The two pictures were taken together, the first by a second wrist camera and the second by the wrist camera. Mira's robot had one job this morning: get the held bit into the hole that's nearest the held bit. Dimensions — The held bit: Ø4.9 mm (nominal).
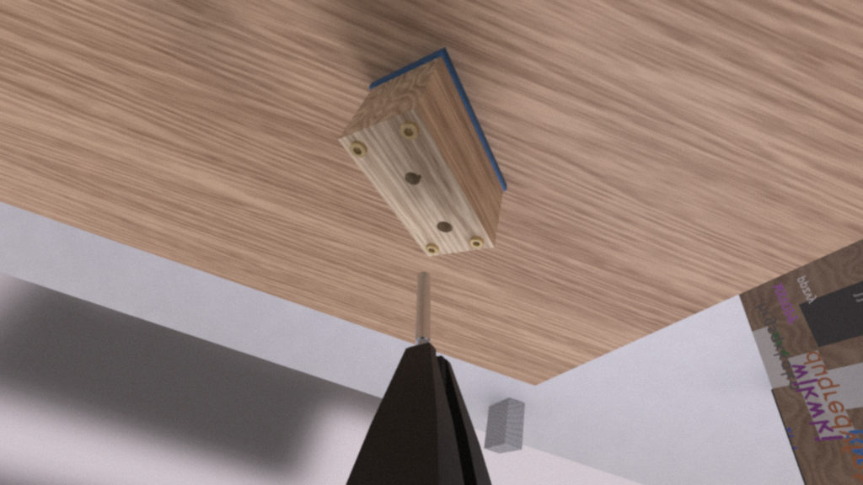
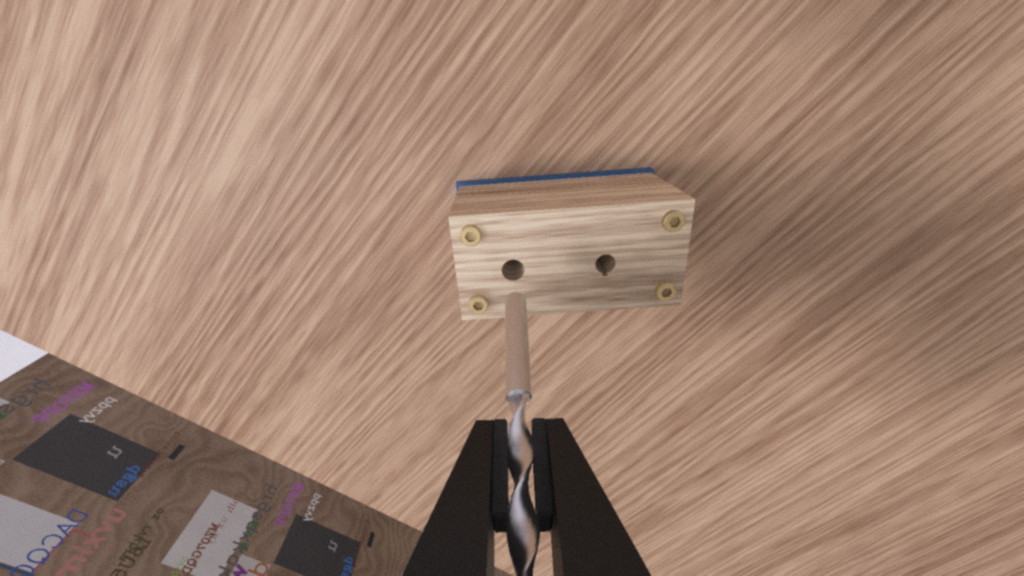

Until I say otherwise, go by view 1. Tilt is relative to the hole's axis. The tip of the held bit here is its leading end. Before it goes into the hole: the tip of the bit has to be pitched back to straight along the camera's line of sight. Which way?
Toward the lens
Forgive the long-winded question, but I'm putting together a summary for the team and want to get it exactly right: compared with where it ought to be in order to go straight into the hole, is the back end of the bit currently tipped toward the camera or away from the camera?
Toward
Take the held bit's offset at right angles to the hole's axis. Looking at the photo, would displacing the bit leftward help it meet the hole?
No
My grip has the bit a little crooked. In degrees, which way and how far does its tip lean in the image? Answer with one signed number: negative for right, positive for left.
12°
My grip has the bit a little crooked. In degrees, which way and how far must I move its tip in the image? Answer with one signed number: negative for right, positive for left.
-12°
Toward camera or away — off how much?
2 mm away from the camera.
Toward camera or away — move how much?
2 mm toward the camera.
